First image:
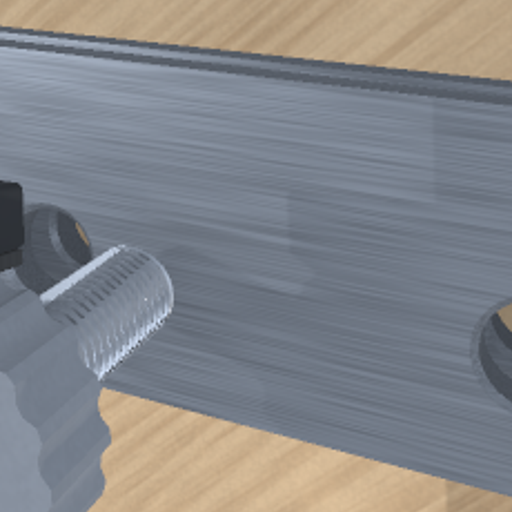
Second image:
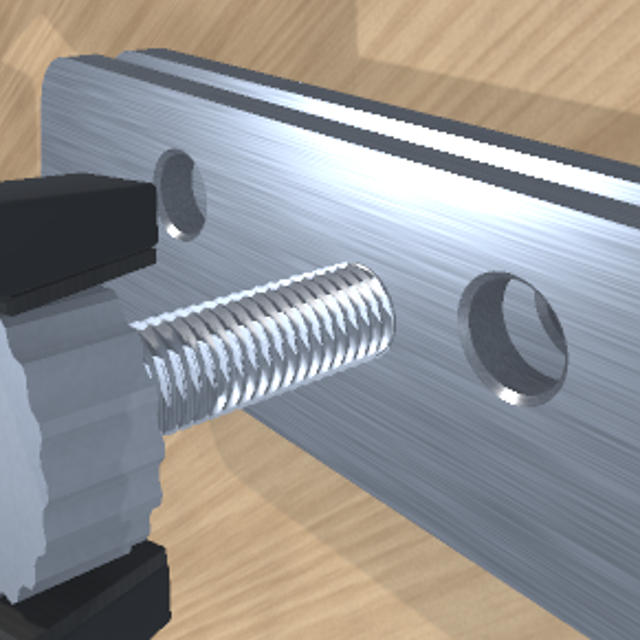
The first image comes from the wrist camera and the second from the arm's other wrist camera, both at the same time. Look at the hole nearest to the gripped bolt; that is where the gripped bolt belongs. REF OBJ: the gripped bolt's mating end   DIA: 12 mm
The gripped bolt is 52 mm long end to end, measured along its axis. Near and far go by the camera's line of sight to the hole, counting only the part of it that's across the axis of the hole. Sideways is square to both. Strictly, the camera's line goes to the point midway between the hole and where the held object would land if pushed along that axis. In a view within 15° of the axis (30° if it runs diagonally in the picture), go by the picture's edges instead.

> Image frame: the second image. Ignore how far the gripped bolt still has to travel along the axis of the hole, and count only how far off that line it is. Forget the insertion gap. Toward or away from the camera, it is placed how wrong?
Too far away from the camera

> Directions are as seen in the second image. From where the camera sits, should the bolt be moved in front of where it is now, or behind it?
in front

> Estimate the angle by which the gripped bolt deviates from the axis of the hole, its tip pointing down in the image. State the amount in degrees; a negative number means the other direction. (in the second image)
0

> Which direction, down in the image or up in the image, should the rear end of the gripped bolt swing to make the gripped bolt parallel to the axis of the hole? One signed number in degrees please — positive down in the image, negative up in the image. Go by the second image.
0

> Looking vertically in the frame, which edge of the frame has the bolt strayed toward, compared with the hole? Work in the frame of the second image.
The top edge

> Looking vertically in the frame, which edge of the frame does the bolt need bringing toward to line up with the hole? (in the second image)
The bottom edge

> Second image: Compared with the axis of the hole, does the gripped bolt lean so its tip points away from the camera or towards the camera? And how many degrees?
0 degrees
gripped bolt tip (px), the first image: (133, 288)
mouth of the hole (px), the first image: (46, 255)
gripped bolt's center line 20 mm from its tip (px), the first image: (66, 341)
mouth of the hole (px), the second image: (509, 338)
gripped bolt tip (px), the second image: (362, 308)
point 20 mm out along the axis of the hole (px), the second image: (390, 385)
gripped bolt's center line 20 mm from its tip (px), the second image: (237, 349)
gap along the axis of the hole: 7.0 mm
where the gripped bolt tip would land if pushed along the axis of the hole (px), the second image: (401, 296)
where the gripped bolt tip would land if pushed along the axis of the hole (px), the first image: (153, 273)
